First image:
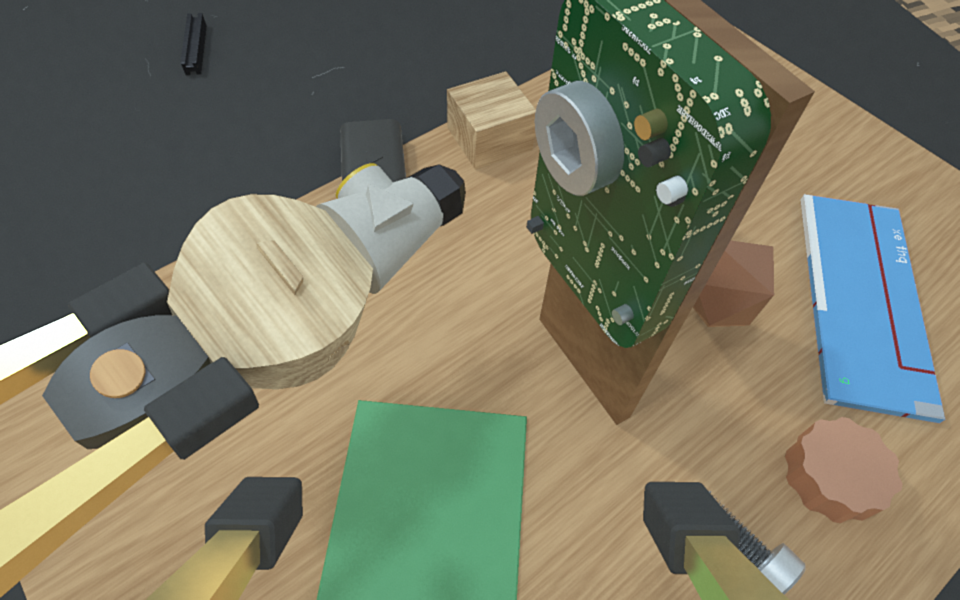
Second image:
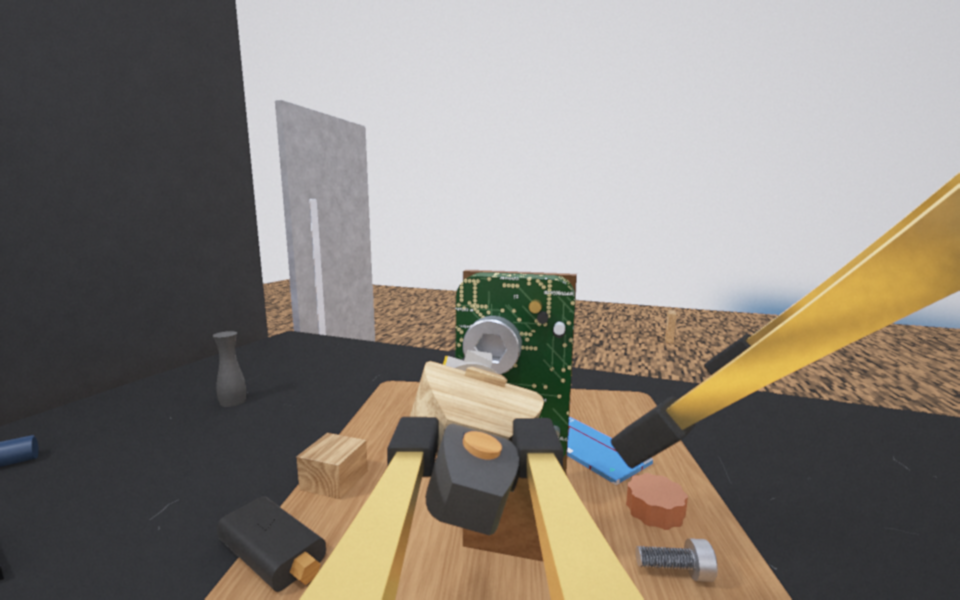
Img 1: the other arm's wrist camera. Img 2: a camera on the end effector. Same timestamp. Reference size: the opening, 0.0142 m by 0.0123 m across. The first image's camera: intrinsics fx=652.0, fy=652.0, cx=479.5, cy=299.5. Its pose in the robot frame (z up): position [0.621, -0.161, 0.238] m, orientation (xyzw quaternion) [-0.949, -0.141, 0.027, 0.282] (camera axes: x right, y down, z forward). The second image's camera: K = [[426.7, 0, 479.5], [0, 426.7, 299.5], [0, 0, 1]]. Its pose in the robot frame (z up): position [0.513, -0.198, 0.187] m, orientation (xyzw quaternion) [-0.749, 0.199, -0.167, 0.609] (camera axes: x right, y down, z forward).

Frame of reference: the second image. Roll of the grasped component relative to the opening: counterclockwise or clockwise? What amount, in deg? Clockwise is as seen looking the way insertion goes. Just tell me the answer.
Clockwise, 16.2°
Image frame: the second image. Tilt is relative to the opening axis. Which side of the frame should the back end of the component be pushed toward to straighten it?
Left
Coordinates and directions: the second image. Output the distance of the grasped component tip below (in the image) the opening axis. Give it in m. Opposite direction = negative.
-0.0024
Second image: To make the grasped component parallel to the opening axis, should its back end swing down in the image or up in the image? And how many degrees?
Down, 3.6°
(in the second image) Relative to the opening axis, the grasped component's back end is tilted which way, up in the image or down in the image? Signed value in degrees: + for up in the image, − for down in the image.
3.6
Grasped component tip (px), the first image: (456, 182)
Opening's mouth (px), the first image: (563, 145)
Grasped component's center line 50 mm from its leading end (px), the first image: (265, 299)
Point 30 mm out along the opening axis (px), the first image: (455, 190)
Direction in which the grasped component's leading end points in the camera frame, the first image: [0.72, -0.53, 0.44]
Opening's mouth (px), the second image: (490, 348)
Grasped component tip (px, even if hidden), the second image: (474, 365)
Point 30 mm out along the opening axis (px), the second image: (474, 371)
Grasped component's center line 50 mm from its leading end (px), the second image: (473, 419)
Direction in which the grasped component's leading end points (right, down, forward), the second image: [0.00, -0.14, 0.99]
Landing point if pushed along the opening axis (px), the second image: (490, 343)
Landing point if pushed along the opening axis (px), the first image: (564, 137)
